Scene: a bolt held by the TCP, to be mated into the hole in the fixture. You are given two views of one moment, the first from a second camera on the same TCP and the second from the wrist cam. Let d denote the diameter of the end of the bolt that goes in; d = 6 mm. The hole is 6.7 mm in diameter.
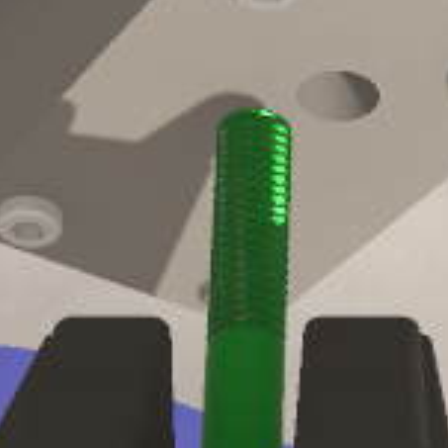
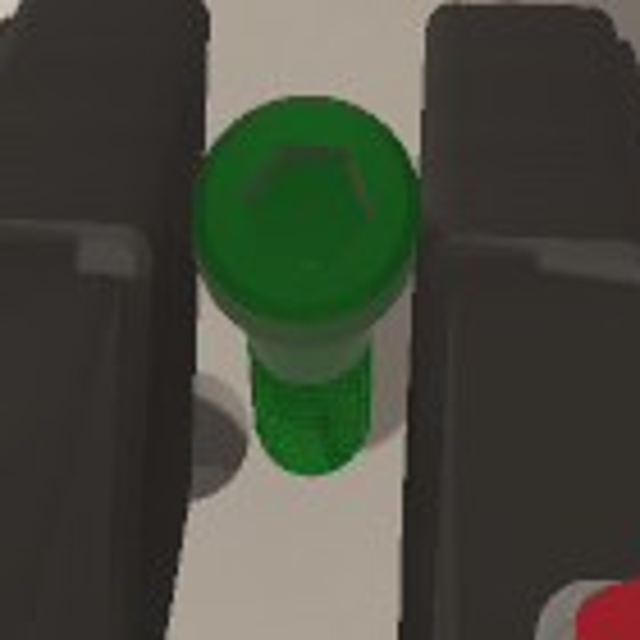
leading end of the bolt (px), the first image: [254, 129]
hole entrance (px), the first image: [338, 96]
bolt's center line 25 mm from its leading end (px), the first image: [243, 407]
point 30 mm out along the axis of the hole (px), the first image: [334, 429]
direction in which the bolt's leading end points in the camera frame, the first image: [0.00, -0.81, 0.58]
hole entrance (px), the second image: [185, 435]
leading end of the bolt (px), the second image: [312, 419]
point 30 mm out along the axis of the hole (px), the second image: [155, 283]
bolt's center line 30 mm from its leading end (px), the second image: [307, 261]
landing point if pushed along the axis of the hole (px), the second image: [313, 431]
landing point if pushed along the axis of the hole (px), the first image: [256, 99]

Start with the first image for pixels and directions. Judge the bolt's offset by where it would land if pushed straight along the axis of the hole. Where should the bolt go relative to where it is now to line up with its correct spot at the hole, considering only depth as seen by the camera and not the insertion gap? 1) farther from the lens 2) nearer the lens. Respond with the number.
2

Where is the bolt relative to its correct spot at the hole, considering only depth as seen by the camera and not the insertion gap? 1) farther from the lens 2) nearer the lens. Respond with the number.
1
